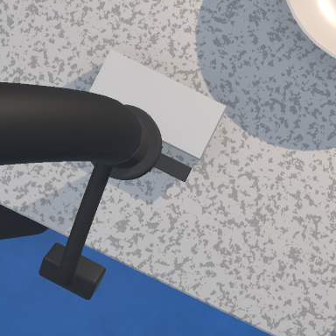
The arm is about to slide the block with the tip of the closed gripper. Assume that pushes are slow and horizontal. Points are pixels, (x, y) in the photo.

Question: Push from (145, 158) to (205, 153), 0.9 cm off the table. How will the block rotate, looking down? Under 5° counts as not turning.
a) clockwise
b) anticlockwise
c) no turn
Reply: b
